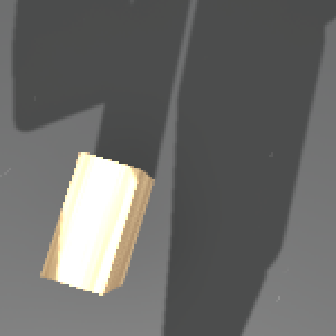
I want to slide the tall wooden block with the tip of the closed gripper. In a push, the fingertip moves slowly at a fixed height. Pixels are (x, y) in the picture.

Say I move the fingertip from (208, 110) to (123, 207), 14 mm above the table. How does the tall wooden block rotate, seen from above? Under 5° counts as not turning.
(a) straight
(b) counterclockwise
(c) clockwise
a
